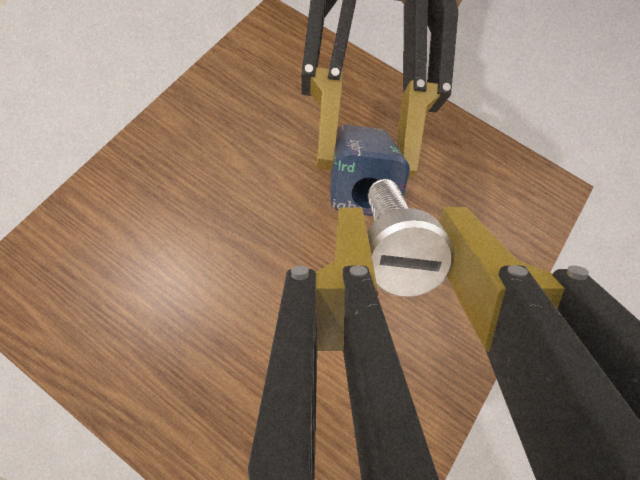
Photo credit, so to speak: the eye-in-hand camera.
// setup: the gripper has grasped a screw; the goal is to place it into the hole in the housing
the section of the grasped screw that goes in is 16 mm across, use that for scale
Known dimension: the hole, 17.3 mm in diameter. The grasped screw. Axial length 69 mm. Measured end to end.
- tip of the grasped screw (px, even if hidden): [383, 193]
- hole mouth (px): [368, 193]
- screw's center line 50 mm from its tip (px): [400, 237]
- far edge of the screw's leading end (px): [387, 206]
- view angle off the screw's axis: 21°
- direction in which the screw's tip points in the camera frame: [0.02, -0.45, 0.89]
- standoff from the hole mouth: 0.7 cm
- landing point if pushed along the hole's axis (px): [381, 188]
